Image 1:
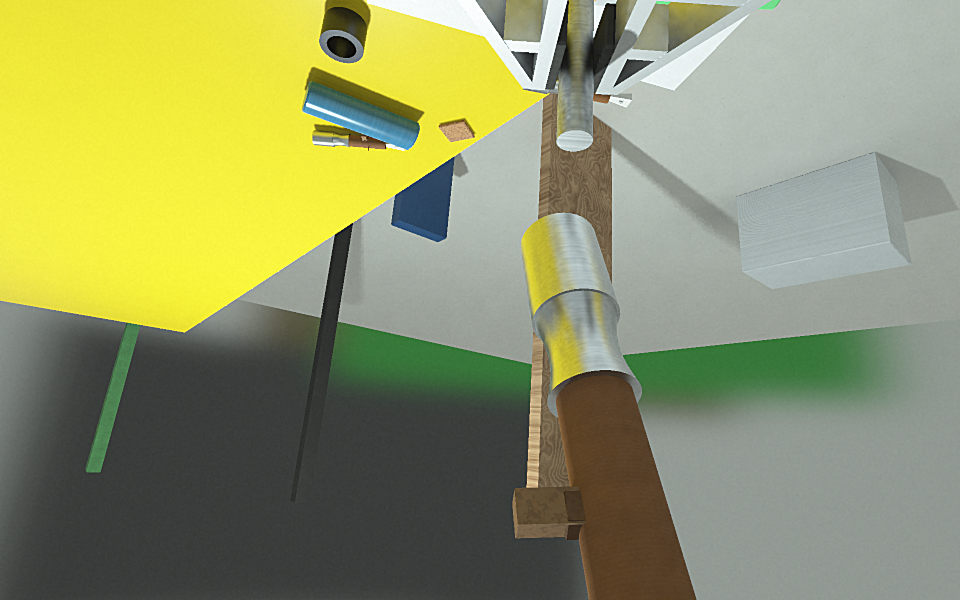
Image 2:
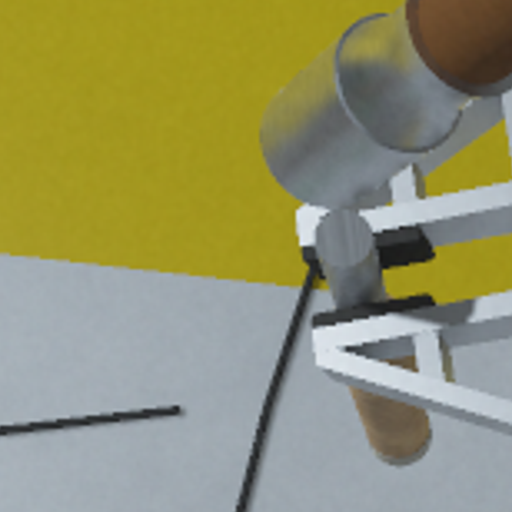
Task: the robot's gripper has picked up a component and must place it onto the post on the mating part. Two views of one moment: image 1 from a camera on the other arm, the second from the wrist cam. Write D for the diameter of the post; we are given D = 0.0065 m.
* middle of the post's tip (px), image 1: [574, 141]
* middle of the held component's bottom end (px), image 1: [557, 242]
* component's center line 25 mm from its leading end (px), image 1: [585, 359]
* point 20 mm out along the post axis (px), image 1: [572, 243]
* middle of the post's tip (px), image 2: [343, 238]
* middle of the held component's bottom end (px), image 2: [320, 146]
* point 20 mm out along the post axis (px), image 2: [324, 170]
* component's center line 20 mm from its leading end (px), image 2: [411, 74]
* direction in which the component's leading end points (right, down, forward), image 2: [-0.52, 0.11, 0.85]
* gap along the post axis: 20 mm
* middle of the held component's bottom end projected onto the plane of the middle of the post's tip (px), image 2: [340, 216]
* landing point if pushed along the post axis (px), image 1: [560, 140]
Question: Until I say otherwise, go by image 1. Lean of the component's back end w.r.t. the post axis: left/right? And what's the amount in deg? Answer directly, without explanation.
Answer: 10° right
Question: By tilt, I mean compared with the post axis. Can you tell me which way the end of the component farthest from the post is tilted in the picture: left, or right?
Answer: Right
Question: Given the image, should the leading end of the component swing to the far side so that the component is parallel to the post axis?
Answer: no
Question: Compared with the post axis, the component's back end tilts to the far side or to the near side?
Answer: near side
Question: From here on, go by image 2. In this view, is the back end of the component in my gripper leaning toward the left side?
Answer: No
